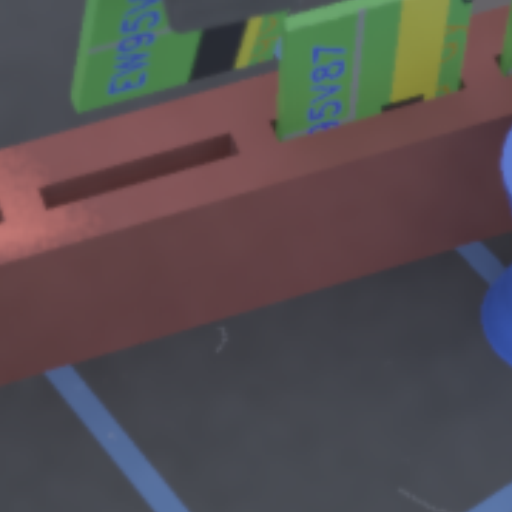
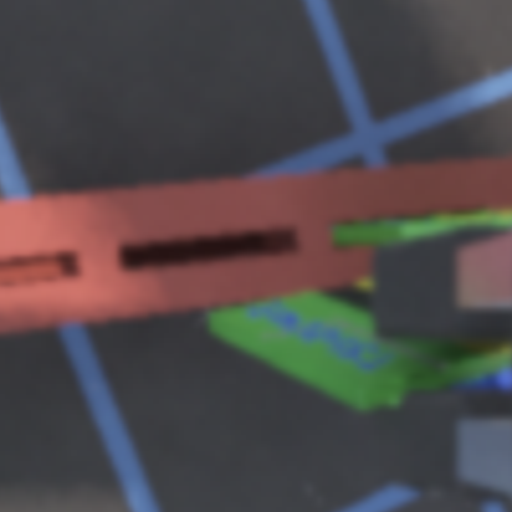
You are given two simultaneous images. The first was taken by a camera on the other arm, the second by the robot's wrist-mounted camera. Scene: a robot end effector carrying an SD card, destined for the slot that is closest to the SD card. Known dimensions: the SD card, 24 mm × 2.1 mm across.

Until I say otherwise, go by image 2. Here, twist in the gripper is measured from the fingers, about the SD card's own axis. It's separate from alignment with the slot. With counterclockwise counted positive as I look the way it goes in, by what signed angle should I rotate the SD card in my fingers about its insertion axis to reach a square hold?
-12.1°
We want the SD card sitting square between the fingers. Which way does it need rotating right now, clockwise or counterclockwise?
It needs rotating clockwise, by 12.1°.
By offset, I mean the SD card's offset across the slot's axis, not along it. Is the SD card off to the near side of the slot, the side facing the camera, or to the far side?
far
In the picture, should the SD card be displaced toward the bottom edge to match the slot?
No
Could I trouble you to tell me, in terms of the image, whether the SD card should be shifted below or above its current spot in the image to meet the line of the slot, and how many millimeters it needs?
Above, 6 mm
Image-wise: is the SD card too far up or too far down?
Too far down
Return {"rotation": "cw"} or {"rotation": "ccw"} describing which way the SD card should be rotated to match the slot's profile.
{"rotation": "cw"}
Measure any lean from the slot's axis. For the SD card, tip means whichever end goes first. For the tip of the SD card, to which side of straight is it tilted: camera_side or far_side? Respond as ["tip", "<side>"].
["tip", "camera_side"]
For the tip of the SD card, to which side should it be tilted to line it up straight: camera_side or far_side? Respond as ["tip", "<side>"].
["tip", "far_side"]
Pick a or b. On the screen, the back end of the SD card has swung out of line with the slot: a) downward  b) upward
a
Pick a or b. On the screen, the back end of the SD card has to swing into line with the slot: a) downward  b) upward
b
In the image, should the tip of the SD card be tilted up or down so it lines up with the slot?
down
